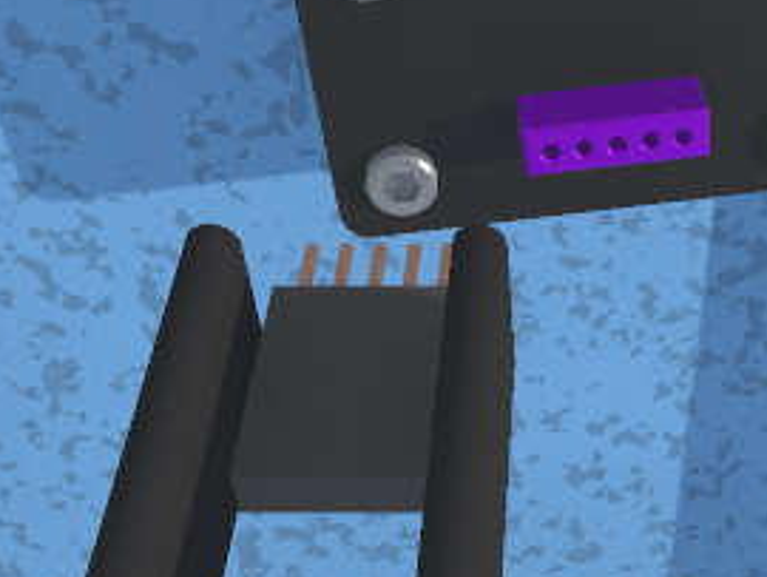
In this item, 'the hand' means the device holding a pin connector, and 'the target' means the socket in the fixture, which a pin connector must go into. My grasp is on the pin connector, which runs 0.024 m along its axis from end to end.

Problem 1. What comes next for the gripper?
Tilt the pin connector's tail end 7.2° to the right and 6.6° nearer to the camera, pivoting on its tip. Roll it 3.0° anticlockwise, as seen from its tail end. Shift the pin connector 18.6 mm to the right and 3.8 mm nearer to the camera. Then guide it straight in.

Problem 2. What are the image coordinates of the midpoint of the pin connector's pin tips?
(380, 247)

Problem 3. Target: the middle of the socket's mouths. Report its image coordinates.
(617, 145)

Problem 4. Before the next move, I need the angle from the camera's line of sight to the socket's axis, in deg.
31.8°

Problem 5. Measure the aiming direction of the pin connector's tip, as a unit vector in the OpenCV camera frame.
[0.00, -0.72, 0.69]

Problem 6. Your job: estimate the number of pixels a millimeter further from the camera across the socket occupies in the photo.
11.3

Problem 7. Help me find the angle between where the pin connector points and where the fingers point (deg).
0.0°

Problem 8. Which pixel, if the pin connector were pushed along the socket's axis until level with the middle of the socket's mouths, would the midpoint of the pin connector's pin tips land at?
(380, 213)
